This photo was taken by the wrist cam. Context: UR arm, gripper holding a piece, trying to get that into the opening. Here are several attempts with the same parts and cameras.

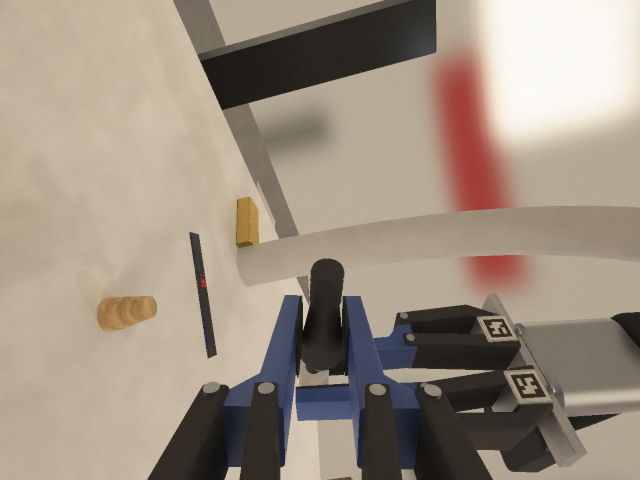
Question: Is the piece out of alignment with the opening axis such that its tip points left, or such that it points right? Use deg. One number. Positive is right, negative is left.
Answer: -2.4

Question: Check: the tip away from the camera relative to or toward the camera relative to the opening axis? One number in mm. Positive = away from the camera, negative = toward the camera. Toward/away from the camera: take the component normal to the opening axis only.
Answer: -2.8

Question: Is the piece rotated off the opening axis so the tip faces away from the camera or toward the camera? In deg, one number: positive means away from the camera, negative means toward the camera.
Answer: 0.1

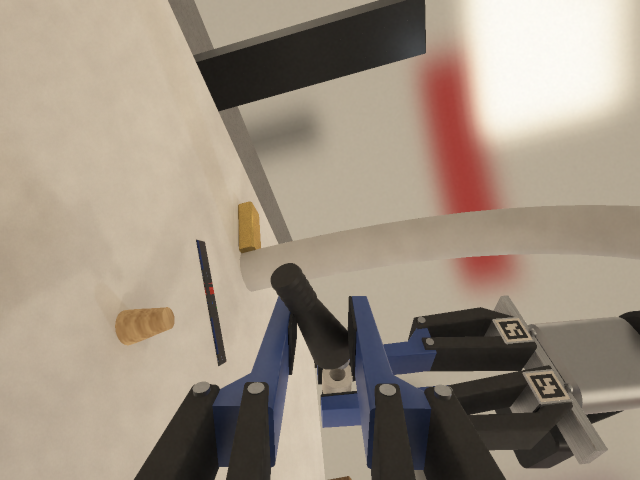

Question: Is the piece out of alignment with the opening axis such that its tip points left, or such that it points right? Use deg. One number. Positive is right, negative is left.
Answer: 21.0

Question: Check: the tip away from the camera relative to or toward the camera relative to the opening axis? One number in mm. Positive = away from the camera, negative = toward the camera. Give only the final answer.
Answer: -1.0

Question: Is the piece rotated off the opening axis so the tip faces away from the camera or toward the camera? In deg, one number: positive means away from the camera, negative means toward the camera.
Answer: 3.1

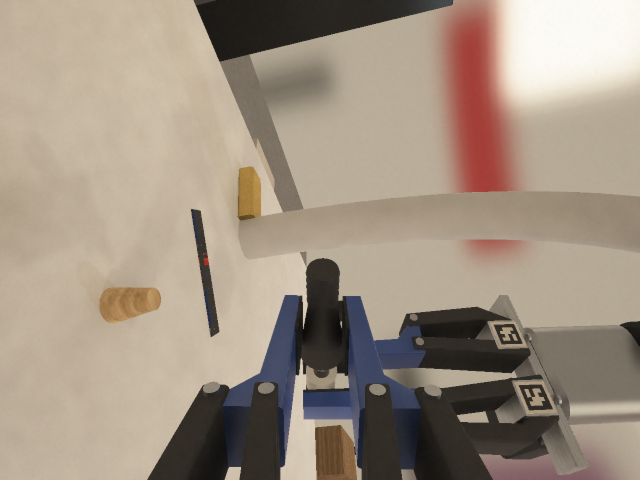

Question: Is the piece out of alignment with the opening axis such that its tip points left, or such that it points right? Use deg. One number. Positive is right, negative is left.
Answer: 2.2

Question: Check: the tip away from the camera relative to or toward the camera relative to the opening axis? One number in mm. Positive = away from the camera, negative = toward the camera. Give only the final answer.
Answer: -0.1

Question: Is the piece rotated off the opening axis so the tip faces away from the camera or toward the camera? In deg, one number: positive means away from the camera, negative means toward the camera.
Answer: -6.7

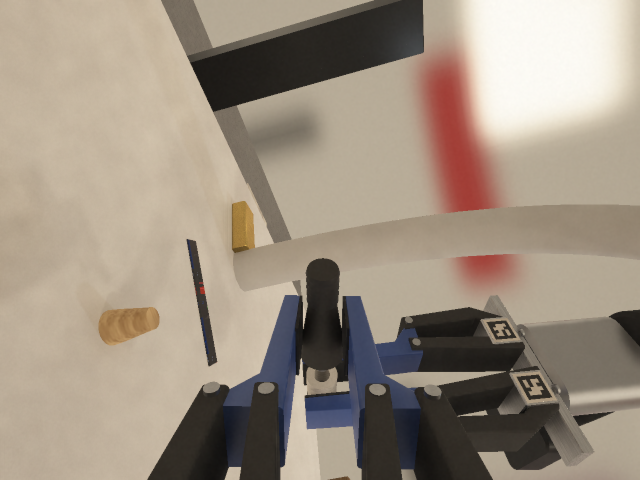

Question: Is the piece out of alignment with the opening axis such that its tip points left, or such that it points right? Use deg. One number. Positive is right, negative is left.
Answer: 0.0

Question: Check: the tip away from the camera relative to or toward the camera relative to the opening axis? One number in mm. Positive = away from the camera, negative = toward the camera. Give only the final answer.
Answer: 0.0

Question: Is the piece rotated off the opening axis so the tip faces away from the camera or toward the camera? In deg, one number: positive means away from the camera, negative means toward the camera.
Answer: 0.0

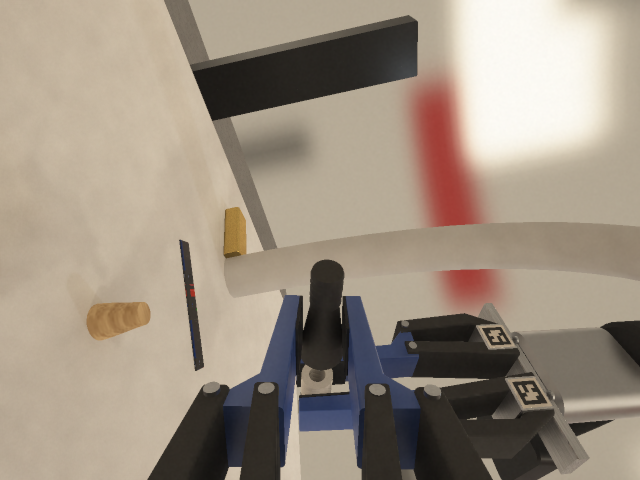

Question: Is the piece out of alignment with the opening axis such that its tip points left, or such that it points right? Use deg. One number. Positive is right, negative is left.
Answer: 0.4

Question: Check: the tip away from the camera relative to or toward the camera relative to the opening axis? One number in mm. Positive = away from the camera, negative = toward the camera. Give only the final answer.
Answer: 2.2

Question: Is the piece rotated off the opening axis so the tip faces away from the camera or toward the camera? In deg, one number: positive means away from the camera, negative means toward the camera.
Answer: 3.7

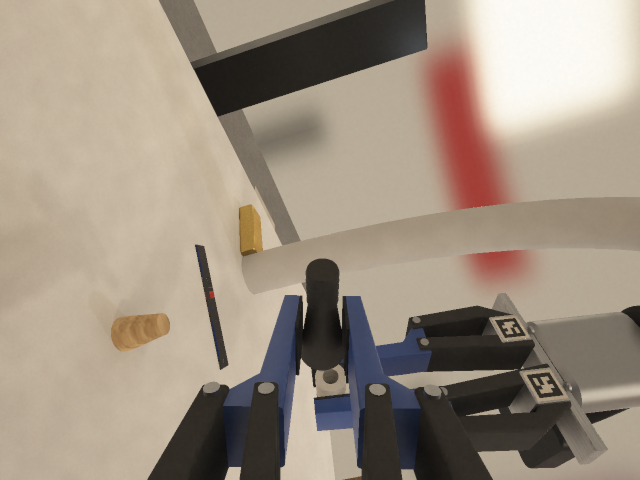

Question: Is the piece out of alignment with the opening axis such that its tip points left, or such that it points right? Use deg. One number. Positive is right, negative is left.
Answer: -2.0

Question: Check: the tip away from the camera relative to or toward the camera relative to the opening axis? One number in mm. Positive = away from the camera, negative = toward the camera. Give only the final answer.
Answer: 0.2

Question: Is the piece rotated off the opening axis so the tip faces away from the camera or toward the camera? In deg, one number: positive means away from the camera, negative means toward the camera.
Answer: 0.2

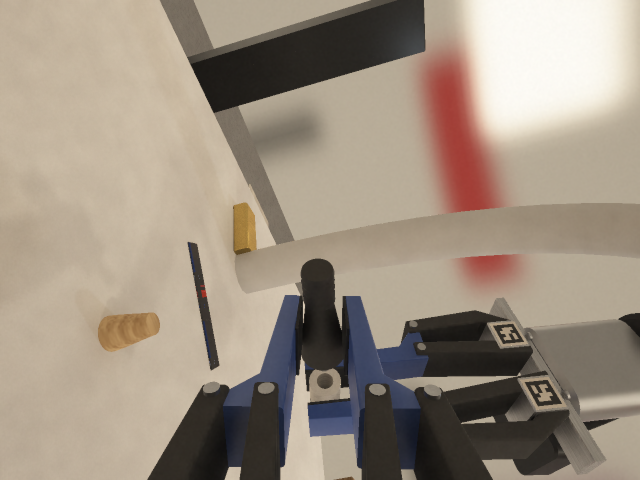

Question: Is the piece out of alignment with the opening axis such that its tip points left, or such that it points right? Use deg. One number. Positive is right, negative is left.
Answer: 2.1

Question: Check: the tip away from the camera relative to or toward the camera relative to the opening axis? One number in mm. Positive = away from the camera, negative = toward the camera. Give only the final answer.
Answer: 4.2

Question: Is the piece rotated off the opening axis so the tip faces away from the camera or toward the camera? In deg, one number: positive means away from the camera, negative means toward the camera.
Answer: 0.2
